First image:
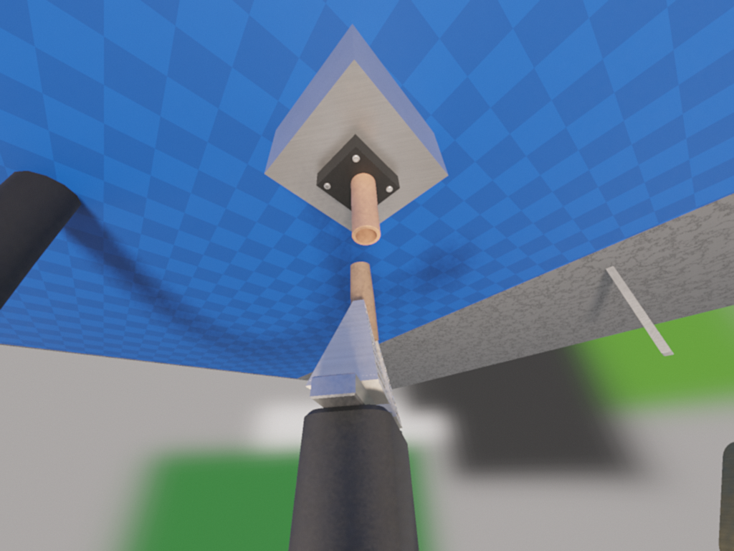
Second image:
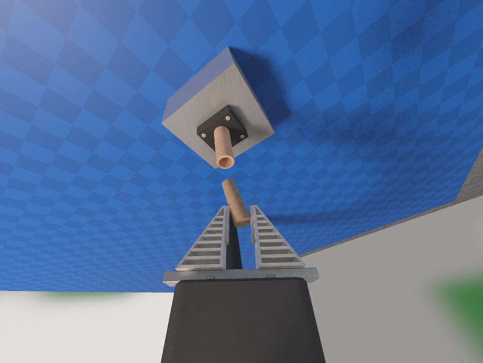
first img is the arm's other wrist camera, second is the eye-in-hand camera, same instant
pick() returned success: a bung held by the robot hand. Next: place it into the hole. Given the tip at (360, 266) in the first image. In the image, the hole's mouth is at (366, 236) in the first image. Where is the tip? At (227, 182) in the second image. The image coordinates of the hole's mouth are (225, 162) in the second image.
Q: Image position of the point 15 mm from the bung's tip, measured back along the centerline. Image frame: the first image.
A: (361, 291)
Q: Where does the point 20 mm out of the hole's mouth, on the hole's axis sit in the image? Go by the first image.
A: (367, 263)
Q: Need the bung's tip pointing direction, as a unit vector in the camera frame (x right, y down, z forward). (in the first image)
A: [-0.07, -0.92, 0.38]
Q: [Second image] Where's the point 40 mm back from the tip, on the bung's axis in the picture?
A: (242, 221)
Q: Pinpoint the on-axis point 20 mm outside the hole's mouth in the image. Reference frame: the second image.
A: (227, 178)
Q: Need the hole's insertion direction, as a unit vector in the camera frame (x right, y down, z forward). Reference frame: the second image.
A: [-0.14, -0.76, 0.63]
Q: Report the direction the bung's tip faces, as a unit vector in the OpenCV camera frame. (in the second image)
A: [-0.32, -0.73, 0.60]
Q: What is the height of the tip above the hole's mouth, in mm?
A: 21.5 mm
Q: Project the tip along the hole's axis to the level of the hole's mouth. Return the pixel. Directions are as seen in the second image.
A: (225, 165)
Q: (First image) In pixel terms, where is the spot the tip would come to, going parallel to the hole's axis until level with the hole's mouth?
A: (358, 237)
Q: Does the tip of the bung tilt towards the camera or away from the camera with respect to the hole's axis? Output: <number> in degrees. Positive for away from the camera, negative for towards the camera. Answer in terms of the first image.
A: -10.4
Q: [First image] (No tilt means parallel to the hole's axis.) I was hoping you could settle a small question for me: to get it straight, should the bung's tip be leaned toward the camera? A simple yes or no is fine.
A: No
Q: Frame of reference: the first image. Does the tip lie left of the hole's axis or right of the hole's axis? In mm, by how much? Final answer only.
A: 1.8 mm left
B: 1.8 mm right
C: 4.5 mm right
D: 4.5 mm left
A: D
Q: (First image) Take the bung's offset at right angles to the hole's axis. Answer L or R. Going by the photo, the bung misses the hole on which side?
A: L
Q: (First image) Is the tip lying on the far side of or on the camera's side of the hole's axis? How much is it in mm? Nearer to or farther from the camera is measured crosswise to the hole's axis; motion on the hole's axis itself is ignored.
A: Far side, 0.6 mm
